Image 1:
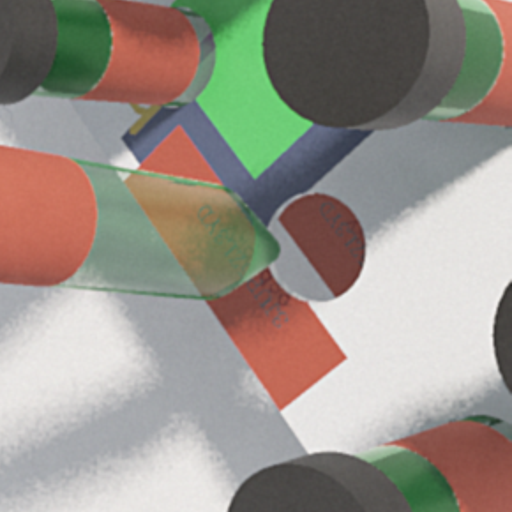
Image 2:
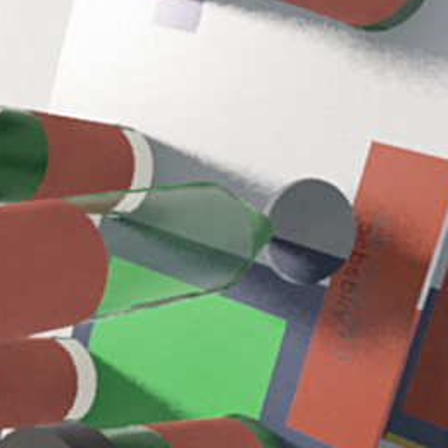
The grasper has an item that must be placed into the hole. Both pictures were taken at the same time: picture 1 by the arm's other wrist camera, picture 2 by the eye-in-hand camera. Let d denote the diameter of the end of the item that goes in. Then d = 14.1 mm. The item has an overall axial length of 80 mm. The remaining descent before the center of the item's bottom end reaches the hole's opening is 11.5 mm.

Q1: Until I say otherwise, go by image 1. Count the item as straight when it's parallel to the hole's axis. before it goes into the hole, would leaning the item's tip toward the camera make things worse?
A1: yes

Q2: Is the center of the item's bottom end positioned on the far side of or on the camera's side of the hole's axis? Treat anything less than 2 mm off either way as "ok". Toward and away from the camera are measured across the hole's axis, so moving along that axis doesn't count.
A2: ok

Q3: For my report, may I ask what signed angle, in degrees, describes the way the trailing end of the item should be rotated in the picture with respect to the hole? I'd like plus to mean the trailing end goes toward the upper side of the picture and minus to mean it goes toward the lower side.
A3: -7.1°

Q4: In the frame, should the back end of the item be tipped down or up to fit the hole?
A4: down

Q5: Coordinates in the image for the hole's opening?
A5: (314, 247)

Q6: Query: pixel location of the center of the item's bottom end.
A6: (268, 249)

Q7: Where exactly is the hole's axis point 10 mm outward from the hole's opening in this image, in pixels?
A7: (275, 250)

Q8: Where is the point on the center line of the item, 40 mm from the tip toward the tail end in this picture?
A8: (45, 220)

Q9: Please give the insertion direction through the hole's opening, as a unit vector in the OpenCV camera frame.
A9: [0.69, 0.00, 0.72]

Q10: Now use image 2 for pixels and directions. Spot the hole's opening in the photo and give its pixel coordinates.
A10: (306, 230)

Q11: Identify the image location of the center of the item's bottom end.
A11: (261, 228)

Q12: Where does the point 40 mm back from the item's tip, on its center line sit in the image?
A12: (56, 263)

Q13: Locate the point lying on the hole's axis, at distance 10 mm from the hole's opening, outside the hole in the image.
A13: (268, 227)

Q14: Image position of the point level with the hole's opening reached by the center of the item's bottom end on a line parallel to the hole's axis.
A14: (306, 232)

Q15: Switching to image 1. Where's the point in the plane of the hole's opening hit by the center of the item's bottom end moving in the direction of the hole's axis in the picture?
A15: (313, 246)

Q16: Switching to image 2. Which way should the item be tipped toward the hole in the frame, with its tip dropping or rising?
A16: dropping
